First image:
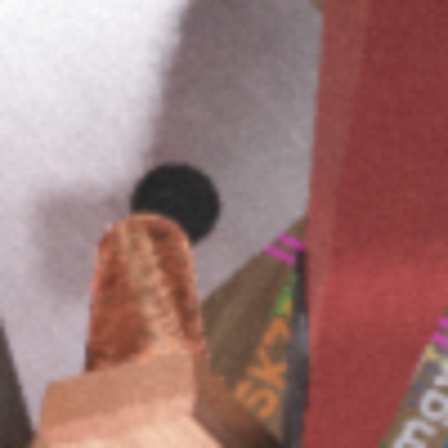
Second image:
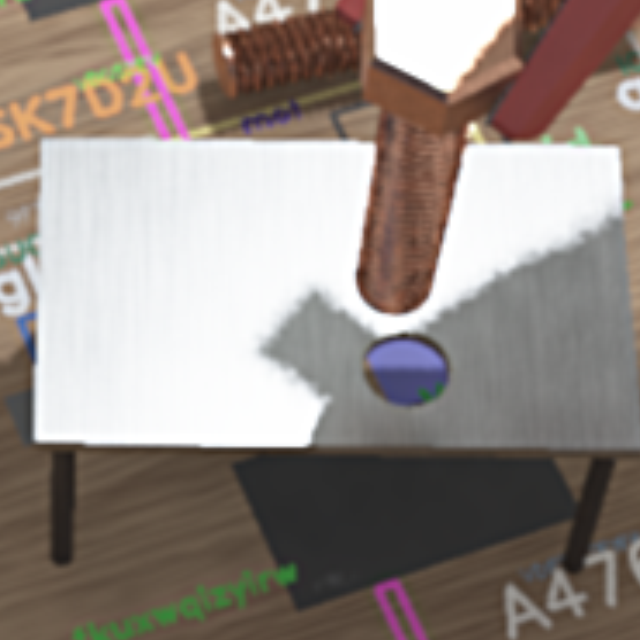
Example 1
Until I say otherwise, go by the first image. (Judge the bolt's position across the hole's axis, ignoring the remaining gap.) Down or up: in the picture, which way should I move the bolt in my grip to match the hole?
up

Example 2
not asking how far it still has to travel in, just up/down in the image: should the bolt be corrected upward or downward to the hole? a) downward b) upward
b

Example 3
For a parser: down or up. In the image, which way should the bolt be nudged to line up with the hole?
up

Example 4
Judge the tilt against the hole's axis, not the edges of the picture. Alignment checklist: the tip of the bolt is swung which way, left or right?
left

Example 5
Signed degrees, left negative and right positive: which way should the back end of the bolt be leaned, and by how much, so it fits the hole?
-4°

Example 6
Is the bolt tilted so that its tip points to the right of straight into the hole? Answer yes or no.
no

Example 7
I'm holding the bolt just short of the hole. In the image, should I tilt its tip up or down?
Down

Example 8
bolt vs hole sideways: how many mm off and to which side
3.8 mm, left

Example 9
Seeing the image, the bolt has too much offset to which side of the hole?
The left

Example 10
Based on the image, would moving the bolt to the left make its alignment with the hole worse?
Yes
